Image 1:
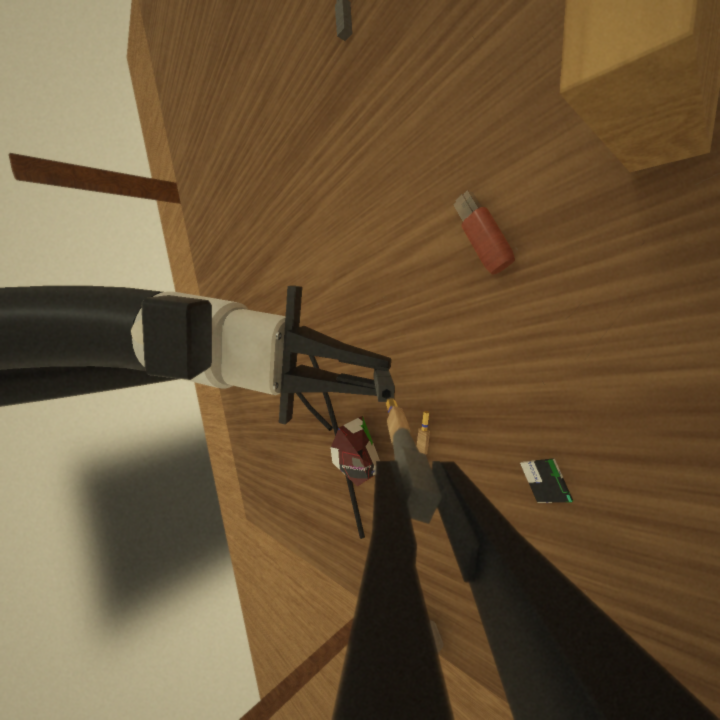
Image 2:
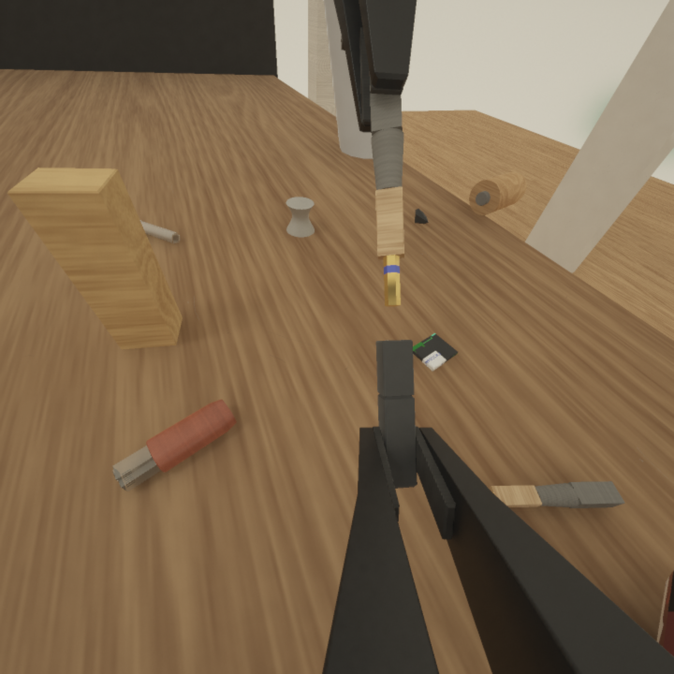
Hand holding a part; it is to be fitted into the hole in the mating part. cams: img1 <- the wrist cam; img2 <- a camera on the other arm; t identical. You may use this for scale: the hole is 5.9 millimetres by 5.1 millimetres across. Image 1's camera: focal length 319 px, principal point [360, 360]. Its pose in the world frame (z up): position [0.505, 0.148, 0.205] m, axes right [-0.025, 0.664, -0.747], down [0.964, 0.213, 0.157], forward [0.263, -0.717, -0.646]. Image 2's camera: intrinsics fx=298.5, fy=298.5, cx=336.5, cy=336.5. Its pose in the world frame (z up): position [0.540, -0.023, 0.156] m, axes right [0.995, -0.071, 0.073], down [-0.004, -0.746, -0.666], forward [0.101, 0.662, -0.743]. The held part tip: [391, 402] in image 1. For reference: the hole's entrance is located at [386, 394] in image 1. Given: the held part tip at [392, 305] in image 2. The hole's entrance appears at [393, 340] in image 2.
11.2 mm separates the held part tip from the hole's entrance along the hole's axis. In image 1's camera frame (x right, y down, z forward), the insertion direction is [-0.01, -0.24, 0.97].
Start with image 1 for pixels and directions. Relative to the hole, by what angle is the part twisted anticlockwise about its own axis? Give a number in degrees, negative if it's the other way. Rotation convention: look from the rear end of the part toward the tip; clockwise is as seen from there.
-19

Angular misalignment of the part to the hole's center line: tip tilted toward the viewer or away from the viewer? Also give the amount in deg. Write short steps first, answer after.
If it were straight, the part would be seen about 22° from end-on
It's seen about 22° from end-on
Its rear end leans 22 - 22 = 0°
Answer: 0°

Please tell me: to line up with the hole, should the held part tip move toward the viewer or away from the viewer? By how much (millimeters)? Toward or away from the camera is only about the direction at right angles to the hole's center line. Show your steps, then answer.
Image 1: tip at [391, 402], hole at [386, 394]
Image 2: tip at [392, 305], hole at [393, 340]
Let g be the gap along the axis, d the offset away from image 1's camera, and s the offset to the right in image 1
s ≈ 1.0 mm
In image 1 it looks 4.7 mm out along the axis: 0.35 g + 0.93 d - 0.01 s = 4.7
In image 2 it looks 11.2 mm out along the axis: 1.0 g = 11.2
Solving: g = 11.2 mm, d = 0.8 mm
Answer: 0.8 mm toward
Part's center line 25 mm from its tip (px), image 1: [397, 423]
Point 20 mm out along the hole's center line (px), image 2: [391, 277]
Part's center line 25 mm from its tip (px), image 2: [390, 229]
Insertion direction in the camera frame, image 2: [0.03, 1.00, -0.01]
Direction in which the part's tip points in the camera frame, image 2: [0.03, 1.00, -0.01]
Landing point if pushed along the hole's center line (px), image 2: [393, 340]
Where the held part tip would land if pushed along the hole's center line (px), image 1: [388, 394]
